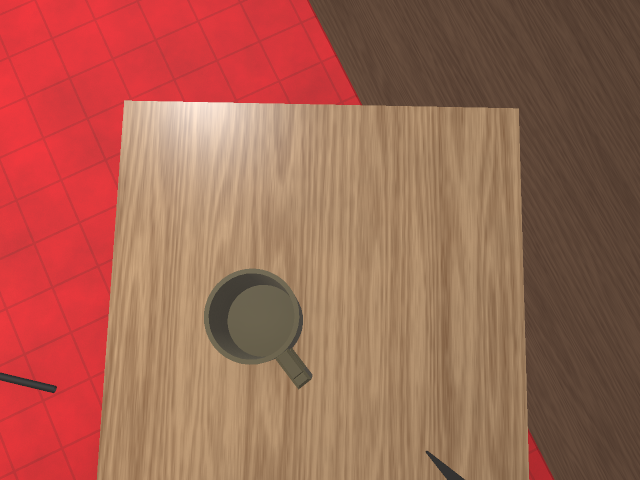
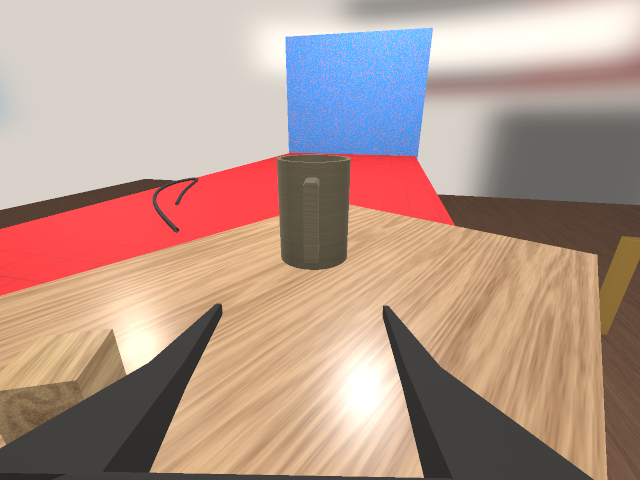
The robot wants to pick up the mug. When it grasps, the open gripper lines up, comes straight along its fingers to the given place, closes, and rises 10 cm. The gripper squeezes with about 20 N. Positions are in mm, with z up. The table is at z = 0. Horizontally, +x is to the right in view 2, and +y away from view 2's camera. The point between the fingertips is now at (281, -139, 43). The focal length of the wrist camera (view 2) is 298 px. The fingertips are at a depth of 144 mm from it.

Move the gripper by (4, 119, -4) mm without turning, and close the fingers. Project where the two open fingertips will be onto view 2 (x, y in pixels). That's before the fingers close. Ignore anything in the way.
(270, 232) and (360, 233)

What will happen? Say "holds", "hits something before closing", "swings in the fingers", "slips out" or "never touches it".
holds

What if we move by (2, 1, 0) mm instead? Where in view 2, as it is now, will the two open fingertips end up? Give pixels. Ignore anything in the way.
(227, 307) and (387, 309)

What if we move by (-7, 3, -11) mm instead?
(212, 322) and (366, 324)

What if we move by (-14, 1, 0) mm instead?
(193, 306) and (352, 308)

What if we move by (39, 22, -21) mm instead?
(305, 316) and (440, 318)

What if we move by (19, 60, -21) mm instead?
(279, 284) and (390, 285)

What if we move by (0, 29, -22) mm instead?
(241, 311) and (370, 312)

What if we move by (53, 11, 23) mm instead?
(330, 256) and (489, 257)
